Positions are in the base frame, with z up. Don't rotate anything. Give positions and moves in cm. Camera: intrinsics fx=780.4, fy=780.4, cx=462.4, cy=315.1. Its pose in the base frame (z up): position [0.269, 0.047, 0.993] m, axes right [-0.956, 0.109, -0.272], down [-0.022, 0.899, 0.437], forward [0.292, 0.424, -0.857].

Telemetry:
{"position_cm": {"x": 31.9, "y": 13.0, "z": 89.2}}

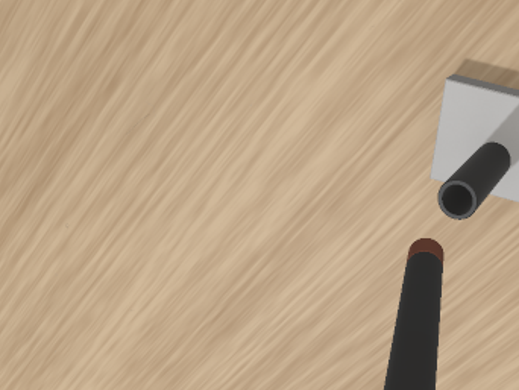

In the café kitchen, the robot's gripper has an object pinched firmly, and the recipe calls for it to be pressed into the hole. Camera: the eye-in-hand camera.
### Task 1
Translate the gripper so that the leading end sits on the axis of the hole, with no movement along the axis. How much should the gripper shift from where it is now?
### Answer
{"x": 0.2, "y": -0.4, "z": 0.0}
